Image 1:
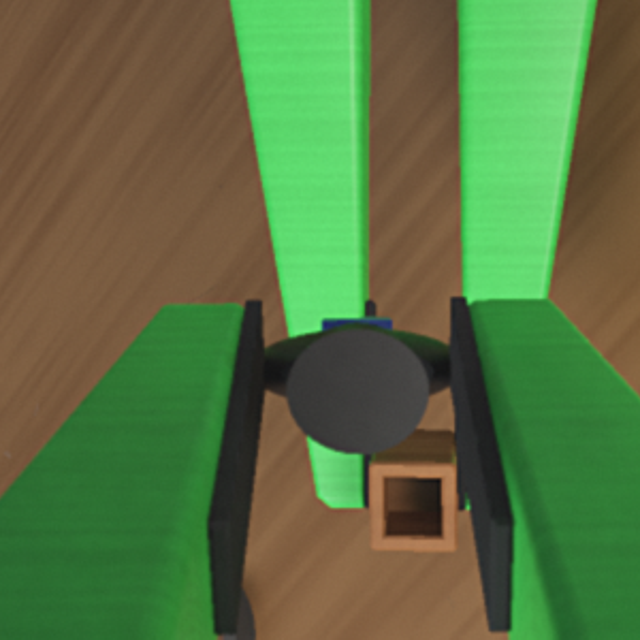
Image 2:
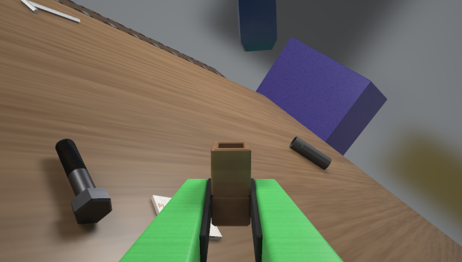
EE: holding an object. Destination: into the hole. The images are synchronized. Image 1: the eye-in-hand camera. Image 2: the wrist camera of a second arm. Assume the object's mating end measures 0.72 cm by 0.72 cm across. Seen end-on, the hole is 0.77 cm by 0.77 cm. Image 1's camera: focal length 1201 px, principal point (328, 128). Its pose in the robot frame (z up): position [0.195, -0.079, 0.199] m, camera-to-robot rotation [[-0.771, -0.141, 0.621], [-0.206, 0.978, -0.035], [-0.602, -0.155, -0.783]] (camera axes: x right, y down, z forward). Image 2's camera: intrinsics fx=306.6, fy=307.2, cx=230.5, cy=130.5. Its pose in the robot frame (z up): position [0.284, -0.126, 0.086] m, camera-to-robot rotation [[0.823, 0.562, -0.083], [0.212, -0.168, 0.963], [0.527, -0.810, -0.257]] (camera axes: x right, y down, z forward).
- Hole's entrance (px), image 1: (413, 507)
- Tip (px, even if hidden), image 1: (356, 349)
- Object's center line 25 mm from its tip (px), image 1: (357, 361)
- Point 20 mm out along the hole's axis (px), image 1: (409, 551)
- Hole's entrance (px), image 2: (230, 145)
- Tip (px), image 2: (257, 50)
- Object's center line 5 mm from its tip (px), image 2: (256, 25)
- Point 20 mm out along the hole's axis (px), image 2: (230, 78)
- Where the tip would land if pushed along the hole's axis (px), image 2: (255, 168)
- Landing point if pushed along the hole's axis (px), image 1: (369, 324)
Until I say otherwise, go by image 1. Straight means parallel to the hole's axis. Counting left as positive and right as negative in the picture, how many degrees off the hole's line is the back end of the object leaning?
-4°
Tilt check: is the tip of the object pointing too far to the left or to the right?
left
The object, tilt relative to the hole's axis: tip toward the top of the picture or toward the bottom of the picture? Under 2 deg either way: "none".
Down
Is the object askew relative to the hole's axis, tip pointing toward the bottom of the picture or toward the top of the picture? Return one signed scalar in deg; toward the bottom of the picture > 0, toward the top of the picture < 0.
5
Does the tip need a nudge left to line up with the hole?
No
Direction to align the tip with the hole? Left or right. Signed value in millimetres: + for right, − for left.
5.8
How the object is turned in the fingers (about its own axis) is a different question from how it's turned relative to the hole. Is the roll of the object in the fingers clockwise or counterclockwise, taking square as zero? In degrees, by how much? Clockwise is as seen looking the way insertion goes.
0 deg
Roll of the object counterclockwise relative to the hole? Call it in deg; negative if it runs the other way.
1
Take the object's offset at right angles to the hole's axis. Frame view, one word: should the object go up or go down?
down
